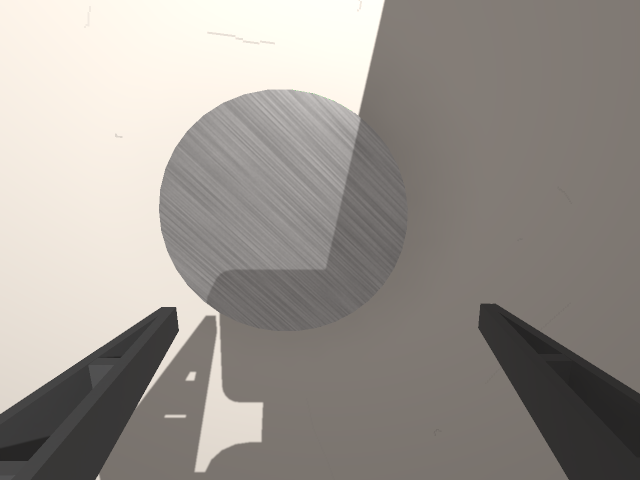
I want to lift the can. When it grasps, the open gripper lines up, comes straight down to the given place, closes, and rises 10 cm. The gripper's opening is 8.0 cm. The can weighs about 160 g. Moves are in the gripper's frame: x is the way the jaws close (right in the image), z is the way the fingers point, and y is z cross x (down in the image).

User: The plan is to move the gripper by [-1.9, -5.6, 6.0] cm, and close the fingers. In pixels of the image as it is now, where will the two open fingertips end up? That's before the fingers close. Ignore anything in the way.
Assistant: [160, 100] and [384, 96]

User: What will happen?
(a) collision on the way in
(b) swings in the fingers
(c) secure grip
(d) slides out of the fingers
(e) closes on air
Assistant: d

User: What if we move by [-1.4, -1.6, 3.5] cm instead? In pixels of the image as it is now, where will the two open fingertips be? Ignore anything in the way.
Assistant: [161, 226] and [405, 222]

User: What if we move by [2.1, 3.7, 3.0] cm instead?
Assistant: [275, 374] and [504, 372]
